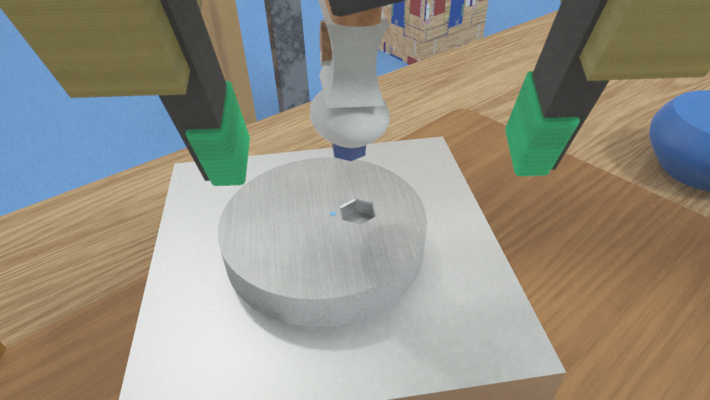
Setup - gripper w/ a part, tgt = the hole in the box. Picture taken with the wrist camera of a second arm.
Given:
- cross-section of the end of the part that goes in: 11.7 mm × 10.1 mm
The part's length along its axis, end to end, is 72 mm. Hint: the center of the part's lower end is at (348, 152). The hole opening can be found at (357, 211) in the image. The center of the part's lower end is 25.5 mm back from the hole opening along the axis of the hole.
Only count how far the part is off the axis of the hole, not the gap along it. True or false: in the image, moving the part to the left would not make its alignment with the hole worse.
False

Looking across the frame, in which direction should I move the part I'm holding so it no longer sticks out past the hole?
To the right.

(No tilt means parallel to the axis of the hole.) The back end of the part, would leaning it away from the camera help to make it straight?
No

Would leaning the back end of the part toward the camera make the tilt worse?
No

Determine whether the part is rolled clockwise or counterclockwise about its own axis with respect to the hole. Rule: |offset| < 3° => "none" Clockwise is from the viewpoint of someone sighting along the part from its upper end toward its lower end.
none

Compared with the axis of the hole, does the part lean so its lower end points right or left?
Left

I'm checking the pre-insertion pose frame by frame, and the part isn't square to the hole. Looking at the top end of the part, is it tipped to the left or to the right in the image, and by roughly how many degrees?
To the right, about 3°

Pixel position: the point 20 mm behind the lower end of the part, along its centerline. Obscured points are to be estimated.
(349, 94)

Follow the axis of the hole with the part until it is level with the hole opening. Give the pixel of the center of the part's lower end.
(351, 212)

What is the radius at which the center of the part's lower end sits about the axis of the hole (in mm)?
2
